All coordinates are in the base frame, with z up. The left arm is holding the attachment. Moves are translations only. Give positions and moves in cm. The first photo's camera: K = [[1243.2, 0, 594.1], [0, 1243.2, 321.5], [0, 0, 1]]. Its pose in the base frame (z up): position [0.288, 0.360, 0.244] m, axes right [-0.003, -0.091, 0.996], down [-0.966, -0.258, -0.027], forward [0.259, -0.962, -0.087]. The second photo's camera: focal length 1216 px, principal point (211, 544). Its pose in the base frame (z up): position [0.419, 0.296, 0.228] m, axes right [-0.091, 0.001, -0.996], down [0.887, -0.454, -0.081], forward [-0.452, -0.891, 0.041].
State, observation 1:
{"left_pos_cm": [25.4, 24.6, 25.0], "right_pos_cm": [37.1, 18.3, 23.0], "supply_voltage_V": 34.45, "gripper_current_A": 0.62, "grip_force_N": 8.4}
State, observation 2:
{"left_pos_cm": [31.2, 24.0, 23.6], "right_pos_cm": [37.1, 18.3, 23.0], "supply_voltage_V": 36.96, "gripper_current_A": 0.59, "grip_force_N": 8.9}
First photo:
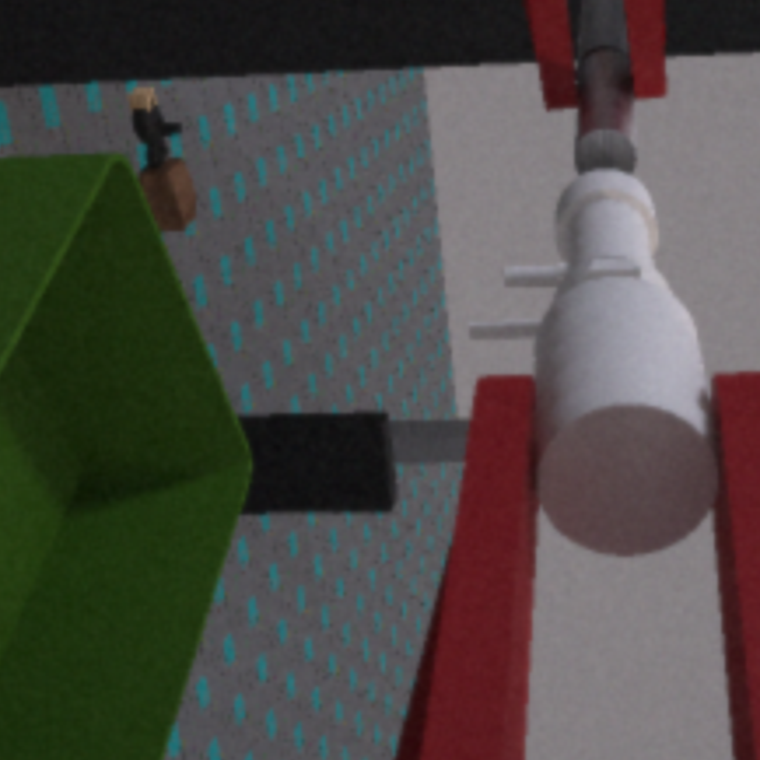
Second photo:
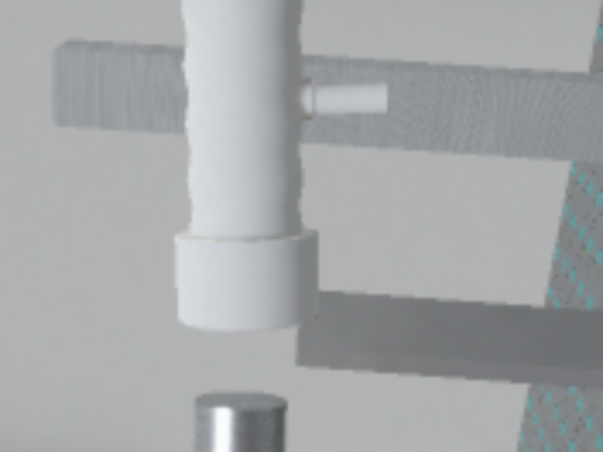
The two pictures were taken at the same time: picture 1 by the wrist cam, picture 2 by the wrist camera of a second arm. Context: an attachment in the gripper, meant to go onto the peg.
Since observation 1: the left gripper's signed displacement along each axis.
[5.8, -0.6, -1.4]

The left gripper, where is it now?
[31.2, 24.0, 23.6]

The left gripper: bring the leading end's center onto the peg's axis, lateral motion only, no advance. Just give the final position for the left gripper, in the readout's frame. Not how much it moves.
[31.6, 24.4, 23.6]

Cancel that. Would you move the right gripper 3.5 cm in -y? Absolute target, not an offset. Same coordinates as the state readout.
[37.1, 14.8, 23.0]
